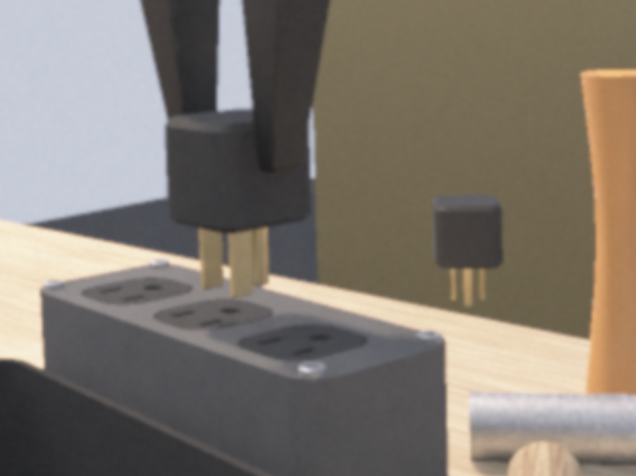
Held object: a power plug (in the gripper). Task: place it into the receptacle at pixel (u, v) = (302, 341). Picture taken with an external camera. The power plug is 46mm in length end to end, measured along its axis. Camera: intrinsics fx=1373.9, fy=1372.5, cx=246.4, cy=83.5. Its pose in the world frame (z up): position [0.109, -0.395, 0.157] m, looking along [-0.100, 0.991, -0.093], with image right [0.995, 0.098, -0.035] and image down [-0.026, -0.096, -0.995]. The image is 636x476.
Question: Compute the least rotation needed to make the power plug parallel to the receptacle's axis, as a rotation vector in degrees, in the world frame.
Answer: [0, 0, 0]
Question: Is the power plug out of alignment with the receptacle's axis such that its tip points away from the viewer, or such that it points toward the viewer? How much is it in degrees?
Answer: 0°
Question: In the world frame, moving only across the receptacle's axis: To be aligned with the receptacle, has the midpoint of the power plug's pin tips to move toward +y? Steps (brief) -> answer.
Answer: Move to the right ≈ 14.9 mm, along [1.00, 0.09, 0.00]
Move away from the viewer ≈ -20.7 mm, along [-0.09, 1.00, 0.00]
y: 14.9 × 0.09 + -20.7 × 1.0 = -19.4 mm
Final answer: No
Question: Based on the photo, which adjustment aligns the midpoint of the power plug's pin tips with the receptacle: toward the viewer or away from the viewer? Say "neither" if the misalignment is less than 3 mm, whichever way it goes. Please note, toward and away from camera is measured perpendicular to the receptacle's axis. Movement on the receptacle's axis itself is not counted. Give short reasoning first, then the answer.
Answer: Tip at (242, 288), receptacle at (302, 341)
Gap along the axis ≈ 8.9 mm
Pushed straight in, it lands at (243, 321)
Its miss has a component of 22.0 px away from the viewer
Scale that way ≈ 1.06 px/mm
Offset = 22.0 / 1.06 = 20.8 mm
Final answer: Toward
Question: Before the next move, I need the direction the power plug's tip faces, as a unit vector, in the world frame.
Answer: [0.00, 0.00, -1.00]
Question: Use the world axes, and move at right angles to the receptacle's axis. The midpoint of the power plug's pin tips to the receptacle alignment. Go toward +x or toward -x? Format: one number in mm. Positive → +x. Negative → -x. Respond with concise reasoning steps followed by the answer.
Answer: Move to the right ≈ 14.9 mm, along [1.00, 0.09, 0.00]
Move away from the viewer ≈ -20.7 mm, along [-0.09, 1.00, 0.00]
x: 14.9 × 1.0 + -20.7 × -0.09 = 16.8 mm
Final answer: 16.8
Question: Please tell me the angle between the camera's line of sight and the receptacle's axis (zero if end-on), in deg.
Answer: 74°
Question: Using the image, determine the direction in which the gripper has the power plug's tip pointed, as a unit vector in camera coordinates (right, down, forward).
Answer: [0.04, 1.00, 0.09]
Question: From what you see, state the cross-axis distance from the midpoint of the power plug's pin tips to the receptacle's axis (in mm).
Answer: 25.5 mm
